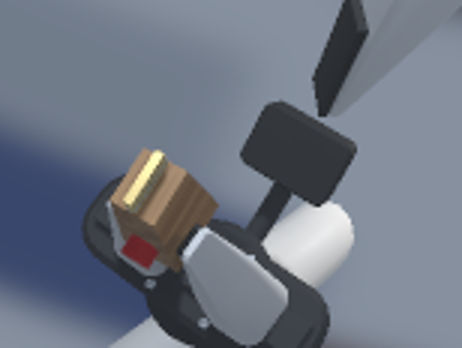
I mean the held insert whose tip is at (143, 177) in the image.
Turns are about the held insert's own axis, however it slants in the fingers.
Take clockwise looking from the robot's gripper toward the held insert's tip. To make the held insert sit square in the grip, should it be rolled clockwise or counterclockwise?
Counterclockwise
